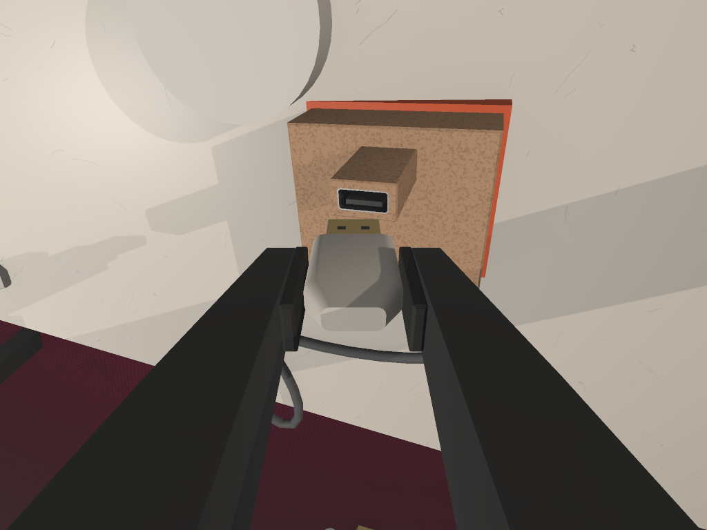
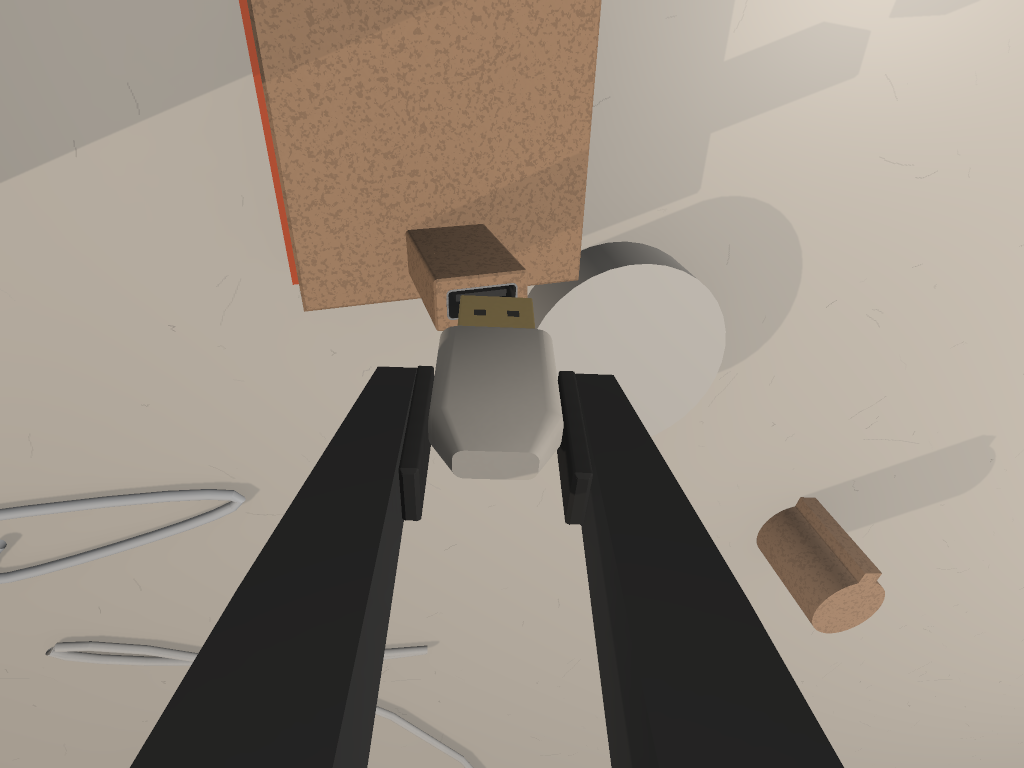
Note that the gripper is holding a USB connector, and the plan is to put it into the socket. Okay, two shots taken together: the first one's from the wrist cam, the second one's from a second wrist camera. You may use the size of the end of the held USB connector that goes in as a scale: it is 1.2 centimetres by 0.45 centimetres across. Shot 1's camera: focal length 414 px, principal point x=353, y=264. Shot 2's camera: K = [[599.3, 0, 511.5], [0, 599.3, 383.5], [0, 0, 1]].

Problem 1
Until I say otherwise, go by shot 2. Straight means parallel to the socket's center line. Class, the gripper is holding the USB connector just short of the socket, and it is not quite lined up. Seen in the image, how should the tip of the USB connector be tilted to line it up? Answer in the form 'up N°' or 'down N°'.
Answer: down 4.1°
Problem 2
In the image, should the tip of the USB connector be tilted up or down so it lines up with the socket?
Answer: down
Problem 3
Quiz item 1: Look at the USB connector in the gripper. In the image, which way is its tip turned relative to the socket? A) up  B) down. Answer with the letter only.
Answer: A
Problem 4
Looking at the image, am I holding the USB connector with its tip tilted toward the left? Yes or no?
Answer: No
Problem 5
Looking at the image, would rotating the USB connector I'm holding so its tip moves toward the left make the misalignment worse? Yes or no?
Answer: No
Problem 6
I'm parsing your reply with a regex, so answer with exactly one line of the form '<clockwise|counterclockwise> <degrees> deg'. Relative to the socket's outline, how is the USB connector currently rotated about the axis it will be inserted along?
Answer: clockwise 1.5 deg
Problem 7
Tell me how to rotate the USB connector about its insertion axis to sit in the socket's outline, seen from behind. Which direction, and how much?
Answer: Counterclockwise, 1.5 degrees
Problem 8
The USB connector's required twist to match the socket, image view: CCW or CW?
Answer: CCW
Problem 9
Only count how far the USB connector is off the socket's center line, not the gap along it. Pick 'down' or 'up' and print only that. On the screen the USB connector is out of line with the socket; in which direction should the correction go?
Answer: down
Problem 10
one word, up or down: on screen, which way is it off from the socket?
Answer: up
